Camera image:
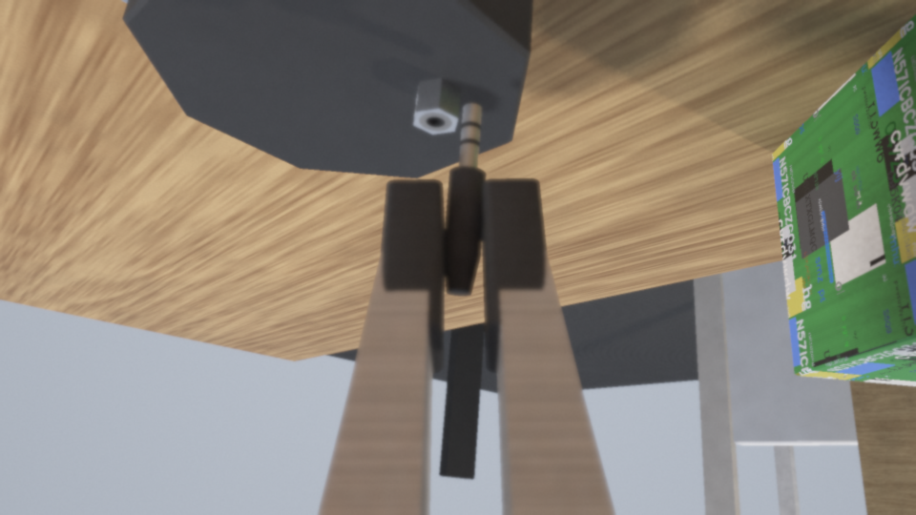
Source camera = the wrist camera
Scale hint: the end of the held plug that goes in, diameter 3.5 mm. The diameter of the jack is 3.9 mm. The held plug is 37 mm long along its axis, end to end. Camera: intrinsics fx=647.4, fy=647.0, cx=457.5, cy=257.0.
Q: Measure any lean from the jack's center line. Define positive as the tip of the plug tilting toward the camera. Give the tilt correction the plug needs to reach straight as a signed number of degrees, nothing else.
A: -5

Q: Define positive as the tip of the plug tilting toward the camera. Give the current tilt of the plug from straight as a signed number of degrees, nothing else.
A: 5

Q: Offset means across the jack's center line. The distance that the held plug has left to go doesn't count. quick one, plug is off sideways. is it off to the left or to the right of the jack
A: to the right

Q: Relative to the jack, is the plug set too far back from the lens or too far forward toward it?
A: Too far forward toward the lens, 7.5 mm.
